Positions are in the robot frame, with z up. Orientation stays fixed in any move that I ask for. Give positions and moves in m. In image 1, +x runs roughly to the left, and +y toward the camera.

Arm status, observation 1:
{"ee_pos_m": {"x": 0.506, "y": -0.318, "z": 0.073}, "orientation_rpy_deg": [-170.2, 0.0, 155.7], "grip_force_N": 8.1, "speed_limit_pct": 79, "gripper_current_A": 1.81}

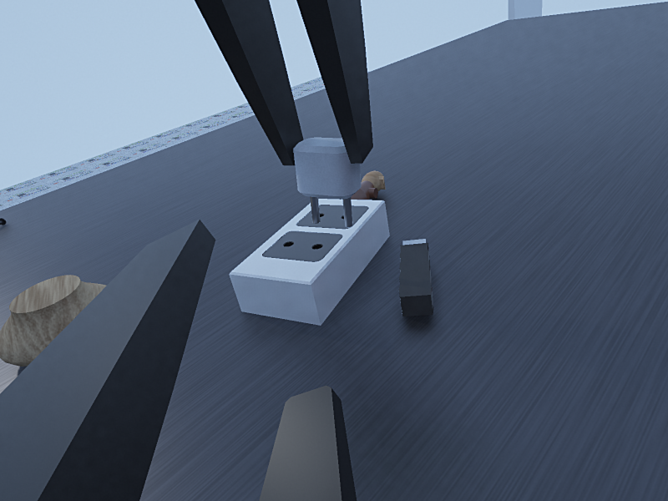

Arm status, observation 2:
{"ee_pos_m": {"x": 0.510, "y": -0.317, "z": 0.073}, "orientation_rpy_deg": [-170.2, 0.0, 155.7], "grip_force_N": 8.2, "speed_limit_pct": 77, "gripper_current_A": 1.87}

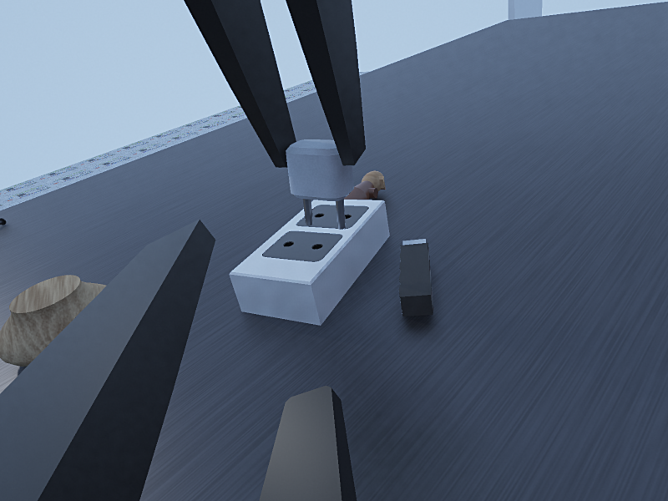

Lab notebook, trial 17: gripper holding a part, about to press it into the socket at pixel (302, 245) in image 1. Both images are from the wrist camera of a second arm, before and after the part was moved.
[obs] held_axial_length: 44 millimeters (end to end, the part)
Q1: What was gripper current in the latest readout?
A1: 1.87 A
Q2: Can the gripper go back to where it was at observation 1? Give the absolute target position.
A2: {"x": 0.506, "y": -0.318, "z": 0.073}
